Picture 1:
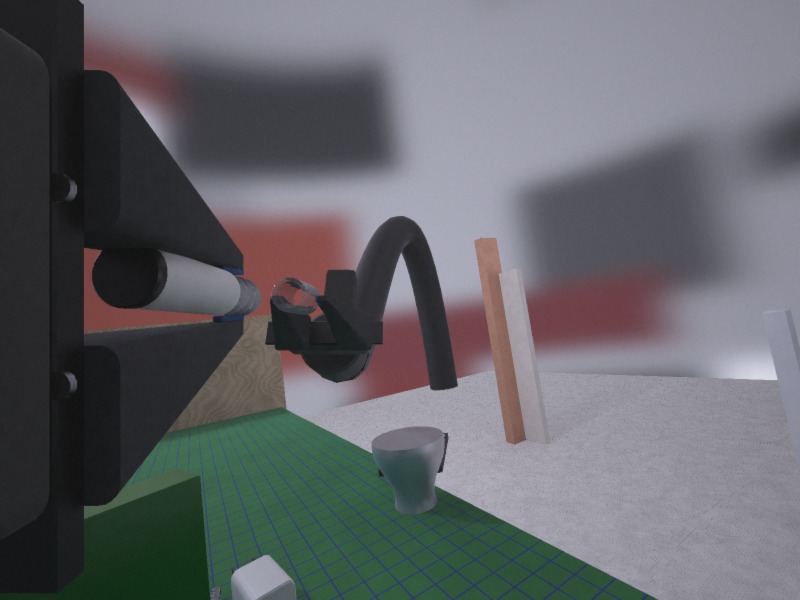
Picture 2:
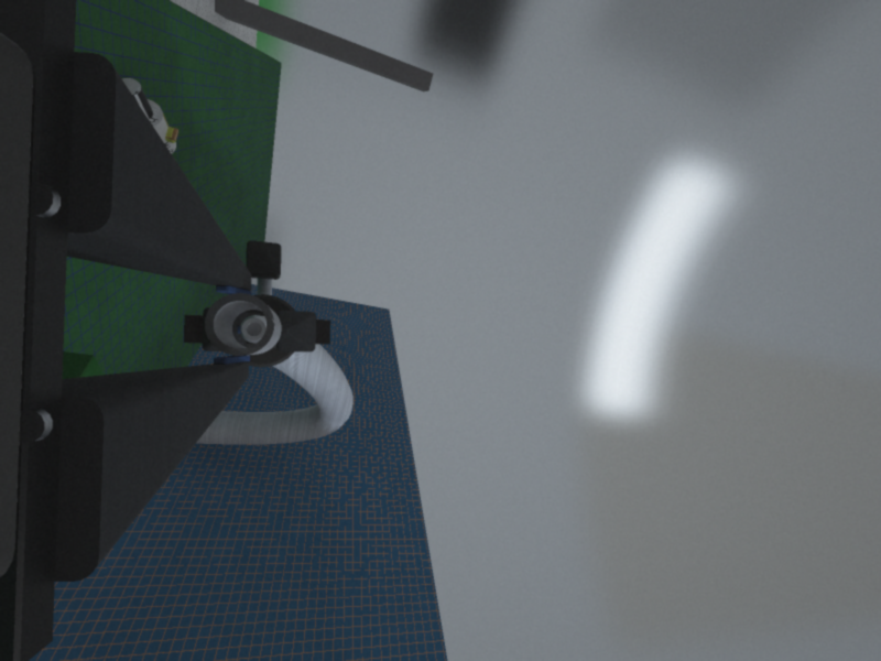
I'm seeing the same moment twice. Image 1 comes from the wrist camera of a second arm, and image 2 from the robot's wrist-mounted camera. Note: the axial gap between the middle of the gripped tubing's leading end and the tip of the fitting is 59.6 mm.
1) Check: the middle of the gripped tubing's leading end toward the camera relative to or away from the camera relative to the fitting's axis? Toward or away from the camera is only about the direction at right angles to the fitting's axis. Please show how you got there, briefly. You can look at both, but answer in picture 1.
Leading end at (288, 294), fitting at (247, 298)
Gap along the axis ≈ 59.6 mm
Pushed straight on, it lands at (247, 281)
Its miss has a component of 5.1 px away from the camera
Scale that way ≈ 2.18 px/mm
Offset = 5.1 / 2.18 = 2.3 mm
So: away

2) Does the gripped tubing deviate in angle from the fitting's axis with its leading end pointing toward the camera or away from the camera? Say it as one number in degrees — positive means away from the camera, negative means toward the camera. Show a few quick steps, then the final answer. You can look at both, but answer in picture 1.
Leading end at (288, 294)
30 mm back along its center line: (303, 298)
If it were straight, that would be at (302, 299)
The difference has a component of 1.4 px toward the camera
At about 1.4 px/mm, that's 1.4 / 1.4 = 1.0 mm
Its rear end leans asin(1.0 / 30) = 2° that way, so its leading end points away from the camera
So: 2
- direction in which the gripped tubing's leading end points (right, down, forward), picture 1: [-0.04, -0.08, -1.00]
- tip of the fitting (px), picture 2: (254, 329)
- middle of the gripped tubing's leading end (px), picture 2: (253, 328)
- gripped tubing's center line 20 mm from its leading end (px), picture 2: (246, 326)
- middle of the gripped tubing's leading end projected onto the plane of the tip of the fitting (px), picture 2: (268, 330)
